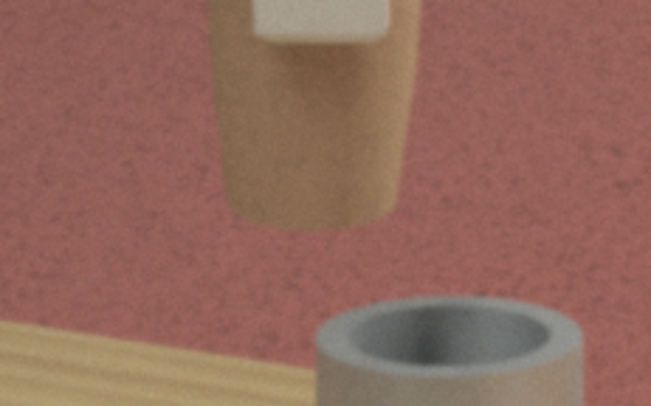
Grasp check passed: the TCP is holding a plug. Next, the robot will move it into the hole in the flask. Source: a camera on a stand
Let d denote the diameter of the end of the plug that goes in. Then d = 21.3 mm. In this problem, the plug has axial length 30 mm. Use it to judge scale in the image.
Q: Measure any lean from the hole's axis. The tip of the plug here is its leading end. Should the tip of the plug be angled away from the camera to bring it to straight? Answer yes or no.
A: no
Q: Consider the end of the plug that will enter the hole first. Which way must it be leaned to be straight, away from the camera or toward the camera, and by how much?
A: Toward the camera, 6°
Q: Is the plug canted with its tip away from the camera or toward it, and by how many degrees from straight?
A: Tip away from the camera, 6°
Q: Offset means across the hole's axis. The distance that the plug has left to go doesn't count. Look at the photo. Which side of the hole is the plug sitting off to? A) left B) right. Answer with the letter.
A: A
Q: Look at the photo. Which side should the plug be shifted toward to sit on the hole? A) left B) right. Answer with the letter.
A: B
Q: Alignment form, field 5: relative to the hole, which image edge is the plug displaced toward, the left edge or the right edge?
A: Left edge
